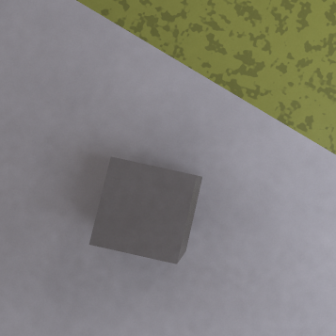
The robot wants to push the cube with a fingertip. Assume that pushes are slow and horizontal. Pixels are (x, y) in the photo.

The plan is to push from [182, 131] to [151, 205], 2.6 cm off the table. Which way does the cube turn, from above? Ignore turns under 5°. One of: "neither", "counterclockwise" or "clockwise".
neither
